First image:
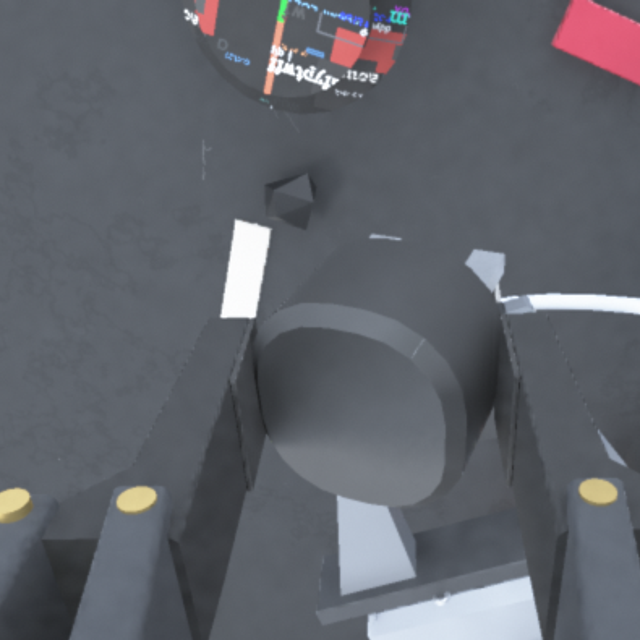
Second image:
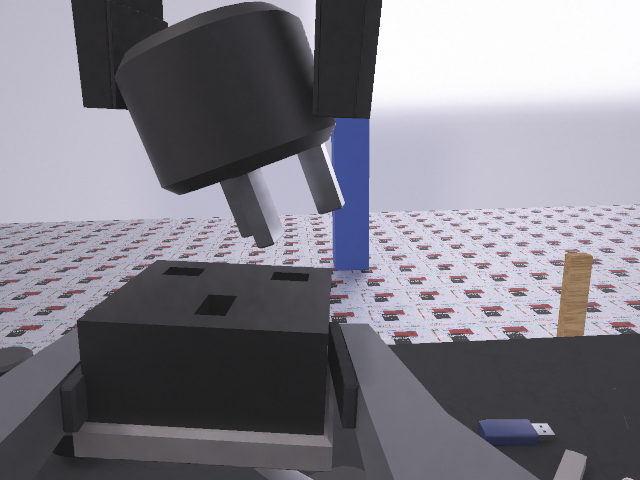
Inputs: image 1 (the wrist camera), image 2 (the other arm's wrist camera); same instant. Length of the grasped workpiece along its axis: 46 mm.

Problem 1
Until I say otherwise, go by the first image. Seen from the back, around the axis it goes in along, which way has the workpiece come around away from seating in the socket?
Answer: Clockwise
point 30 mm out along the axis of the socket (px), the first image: (432,471)
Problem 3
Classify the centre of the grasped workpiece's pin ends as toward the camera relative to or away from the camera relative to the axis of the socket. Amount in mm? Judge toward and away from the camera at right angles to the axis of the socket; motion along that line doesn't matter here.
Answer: toward, 28 mm
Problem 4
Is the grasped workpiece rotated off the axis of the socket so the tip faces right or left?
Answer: right
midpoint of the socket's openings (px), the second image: (226,289)
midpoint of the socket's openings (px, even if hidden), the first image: (428,392)
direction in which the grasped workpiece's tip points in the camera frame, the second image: [0.33, 0.92, 0.21]
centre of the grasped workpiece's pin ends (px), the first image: (437,292)
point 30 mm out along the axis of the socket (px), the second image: (224,124)
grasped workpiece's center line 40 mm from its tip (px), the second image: (218,66)
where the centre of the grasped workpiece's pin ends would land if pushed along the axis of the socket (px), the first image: (436,282)
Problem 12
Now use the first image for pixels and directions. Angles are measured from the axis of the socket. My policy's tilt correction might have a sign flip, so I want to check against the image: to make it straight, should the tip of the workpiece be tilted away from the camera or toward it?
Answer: The tip should be tilted away from the camera.
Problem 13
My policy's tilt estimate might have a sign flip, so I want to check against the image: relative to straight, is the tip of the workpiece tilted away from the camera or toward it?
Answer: The tip is tilted toward the camera.
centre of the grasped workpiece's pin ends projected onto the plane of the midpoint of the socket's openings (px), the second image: (281,252)
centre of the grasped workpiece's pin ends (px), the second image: (282,232)
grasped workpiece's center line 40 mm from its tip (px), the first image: (363,402)
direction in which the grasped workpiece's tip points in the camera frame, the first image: [0.34, -0.59, 0.74]
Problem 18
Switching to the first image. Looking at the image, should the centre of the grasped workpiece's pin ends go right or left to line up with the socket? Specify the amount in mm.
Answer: left, 4 mm
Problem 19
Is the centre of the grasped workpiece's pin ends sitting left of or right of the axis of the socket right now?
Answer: right
